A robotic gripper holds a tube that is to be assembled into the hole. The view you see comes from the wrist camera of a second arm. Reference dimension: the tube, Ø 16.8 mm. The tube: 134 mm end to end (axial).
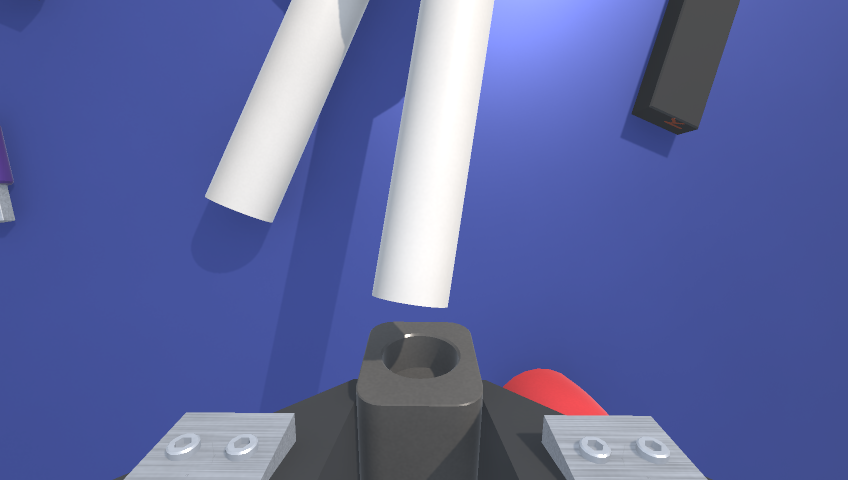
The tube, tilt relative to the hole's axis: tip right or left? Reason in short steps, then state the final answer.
Tip at x=409, y=300
50 mm back along its center line: x=444, y=82
If it were straight, that would be at x=410, y=50
The difference has a component of 36.6 px right
At about 4.85 px/mm, that's 36.6 / 4.85 = 7.5 mm
Its rear end leans asin(7.5 / 50) = 9° that way, so its tip points left
Answer: Left
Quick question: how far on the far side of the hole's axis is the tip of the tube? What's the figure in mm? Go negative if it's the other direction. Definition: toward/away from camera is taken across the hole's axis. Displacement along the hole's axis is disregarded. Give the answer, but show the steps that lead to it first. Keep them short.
Tip at x=409, y=300, hole at x=420, y=353
Gap along the axis ≈ 15.5 mm
Pushed straight in, it lands at x=409, y=361
Its miss has a component of 8.1 px toward the camera
Scale that way ≈ 2.44 px/mm
Offset = 8.1 / 2.44 = 3.3 mm
Answer: -3.3
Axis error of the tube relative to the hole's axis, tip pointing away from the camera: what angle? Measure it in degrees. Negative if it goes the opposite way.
-20
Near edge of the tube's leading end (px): x=411, y=304
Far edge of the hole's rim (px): x=420, y=334
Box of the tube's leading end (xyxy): [372, 294, 447, 307]
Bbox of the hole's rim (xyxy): [382, 334, 458, 377]
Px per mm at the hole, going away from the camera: 2.4
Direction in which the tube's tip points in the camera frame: [-0.16, 0.99, -0.07]
